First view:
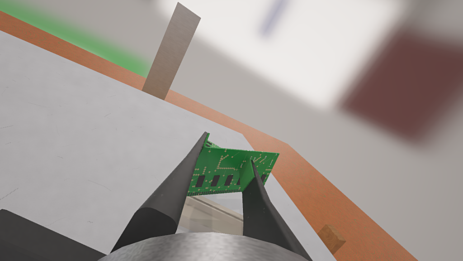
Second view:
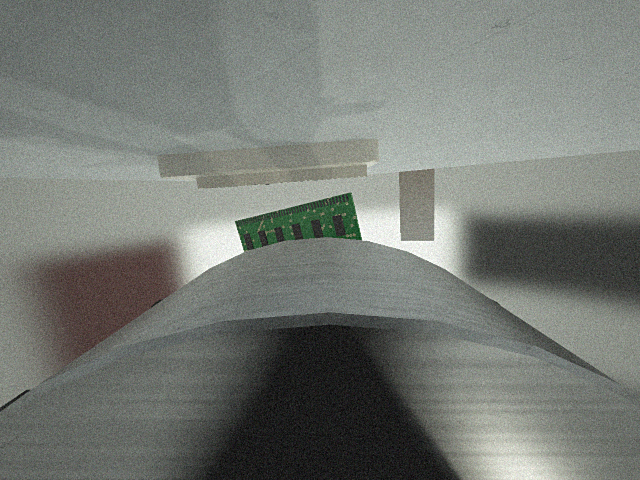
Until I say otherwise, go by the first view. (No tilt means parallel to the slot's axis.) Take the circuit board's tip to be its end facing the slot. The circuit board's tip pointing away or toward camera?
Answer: away
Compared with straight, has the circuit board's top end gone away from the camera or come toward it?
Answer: Toward
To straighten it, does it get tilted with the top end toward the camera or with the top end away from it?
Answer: Top away
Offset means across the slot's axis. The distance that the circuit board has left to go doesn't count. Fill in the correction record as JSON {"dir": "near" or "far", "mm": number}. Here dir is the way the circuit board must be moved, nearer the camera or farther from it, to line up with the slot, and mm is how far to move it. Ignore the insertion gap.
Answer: {"dir": "near", "mm": 8.4}
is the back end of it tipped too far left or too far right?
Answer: left
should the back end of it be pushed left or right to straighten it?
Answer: right
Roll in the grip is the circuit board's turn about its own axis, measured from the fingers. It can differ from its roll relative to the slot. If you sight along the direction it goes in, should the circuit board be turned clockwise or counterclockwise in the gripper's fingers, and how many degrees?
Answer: Clockwise, 30 degrees
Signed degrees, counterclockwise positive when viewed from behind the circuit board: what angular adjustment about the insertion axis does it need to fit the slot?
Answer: -30
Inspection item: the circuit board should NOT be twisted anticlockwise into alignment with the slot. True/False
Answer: True
